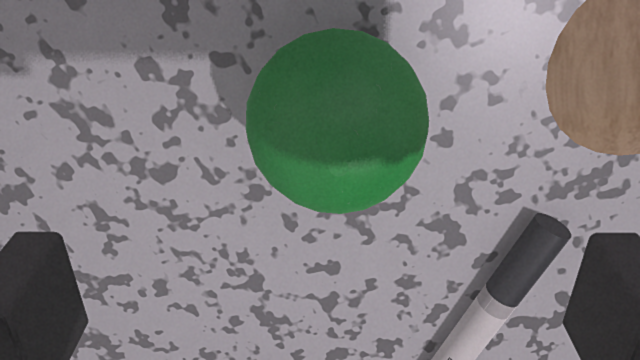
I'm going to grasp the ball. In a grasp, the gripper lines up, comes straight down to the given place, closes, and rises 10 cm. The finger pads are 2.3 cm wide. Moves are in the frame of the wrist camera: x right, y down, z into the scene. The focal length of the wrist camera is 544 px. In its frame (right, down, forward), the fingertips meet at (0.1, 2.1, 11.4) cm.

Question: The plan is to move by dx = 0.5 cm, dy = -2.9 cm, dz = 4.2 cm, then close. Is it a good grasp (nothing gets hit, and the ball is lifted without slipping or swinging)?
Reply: No.
